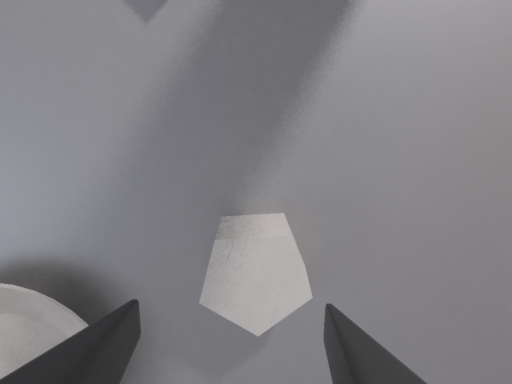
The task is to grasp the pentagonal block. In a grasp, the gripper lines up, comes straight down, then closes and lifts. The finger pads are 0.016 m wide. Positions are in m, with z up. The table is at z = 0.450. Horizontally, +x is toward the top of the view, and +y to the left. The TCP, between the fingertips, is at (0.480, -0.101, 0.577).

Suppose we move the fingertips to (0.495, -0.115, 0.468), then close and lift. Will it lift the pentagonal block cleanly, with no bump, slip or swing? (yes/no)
no
